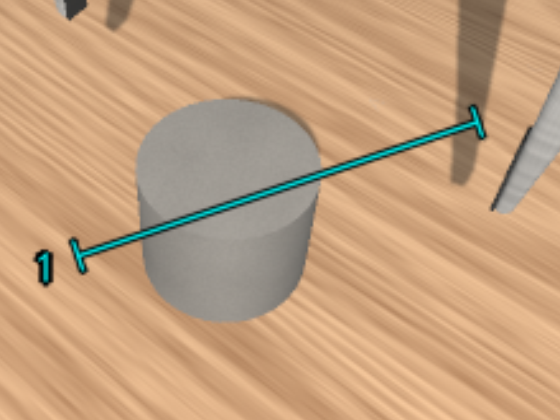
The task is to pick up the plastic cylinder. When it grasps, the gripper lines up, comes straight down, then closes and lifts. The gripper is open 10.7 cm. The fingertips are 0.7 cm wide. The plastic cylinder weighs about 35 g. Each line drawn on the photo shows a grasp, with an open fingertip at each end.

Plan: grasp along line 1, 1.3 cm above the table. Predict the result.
It's held firmly, and lifts cleanly.
